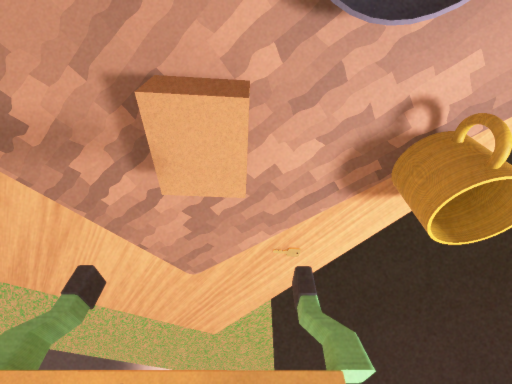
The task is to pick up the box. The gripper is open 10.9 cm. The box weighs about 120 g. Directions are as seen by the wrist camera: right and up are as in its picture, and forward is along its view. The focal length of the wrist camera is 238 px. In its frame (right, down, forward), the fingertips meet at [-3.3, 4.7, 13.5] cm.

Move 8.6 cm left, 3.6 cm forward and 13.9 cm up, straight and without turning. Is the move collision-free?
Yes.
